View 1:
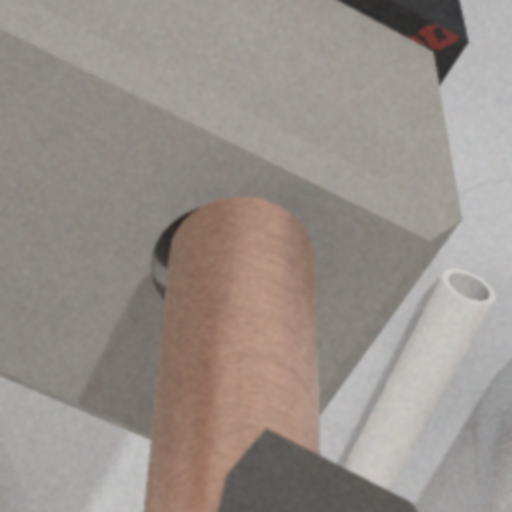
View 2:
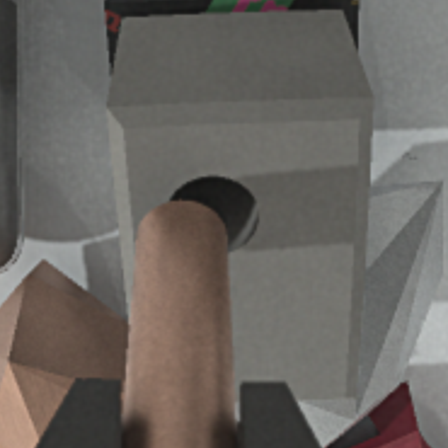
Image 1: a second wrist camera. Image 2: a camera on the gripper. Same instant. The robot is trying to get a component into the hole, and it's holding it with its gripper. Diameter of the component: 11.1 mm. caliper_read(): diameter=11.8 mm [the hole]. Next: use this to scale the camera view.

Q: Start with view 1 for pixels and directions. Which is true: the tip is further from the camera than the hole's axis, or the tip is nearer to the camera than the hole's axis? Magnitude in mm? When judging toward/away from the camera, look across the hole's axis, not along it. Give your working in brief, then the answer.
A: View 1: tip at [242, 260], hole at [224, 268]
View 2: tip at [181, 239], hole at [212, 216]
Let g be the gap along the axis, d the offset away from view 1's camera, and s the offset to the right in view 1
s ≈ 1.3 mm
In view 1 it looks -0.7 mm out along the axis: 0.54 g + 0.84 d - 0.01 s = -0.7
In view 2 it looks 2.7 mm out along the axis: 0.52 g - 0.39 d - 0.76 s = 2.7
Solving: g = 4.4 mm, d = -3.6 mm
Answer: 3.6 mm nearer

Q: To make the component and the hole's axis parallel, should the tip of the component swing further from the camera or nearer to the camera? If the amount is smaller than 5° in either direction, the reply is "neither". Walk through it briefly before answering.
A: If it were straight, the component would be seen about 32° from end-on
It's seen about 32° from end-on
Its back end leans 32 - 32 = 0°
Answer: neither
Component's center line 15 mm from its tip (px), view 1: [237, 376]
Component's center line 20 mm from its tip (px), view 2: [180, 341]
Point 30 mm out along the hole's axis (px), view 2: [216, 371]
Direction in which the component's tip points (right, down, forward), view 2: [0.00, -0.62, 0.78]
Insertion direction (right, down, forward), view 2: [0.00, -0.62, 0.78]
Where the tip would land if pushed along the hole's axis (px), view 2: [182, 220]
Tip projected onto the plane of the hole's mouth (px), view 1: [243, 230]
